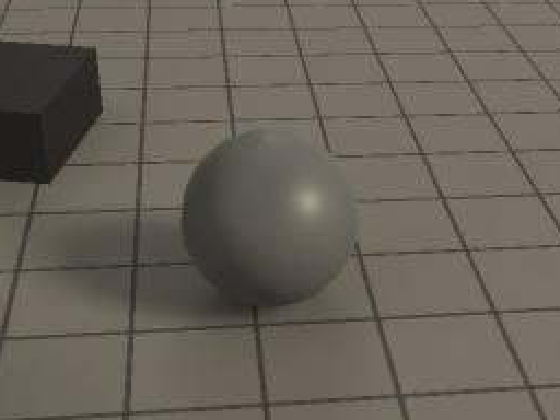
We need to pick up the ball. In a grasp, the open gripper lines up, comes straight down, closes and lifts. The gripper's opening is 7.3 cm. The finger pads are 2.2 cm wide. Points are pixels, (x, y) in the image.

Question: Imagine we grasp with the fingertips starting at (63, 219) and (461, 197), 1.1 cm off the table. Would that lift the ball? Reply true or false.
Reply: true
